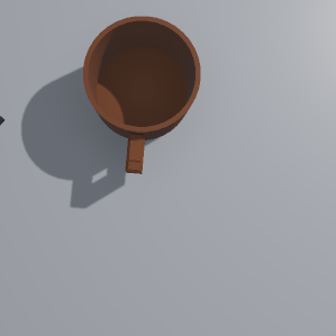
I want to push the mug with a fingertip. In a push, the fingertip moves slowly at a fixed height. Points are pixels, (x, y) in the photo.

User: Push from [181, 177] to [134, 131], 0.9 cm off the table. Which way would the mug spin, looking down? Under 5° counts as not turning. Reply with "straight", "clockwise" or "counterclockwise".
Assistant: clockwise
